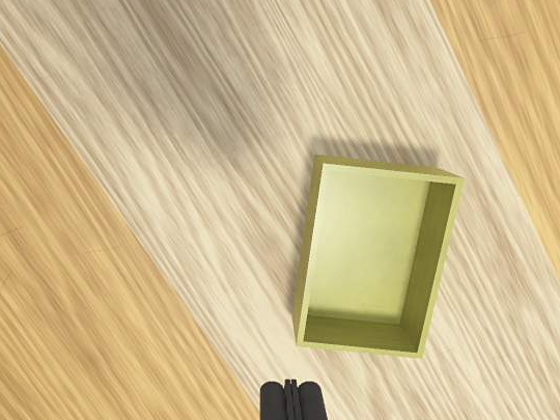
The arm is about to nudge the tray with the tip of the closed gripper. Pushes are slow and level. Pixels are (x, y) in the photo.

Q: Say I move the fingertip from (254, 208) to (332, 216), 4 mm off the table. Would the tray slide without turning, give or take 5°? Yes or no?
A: No
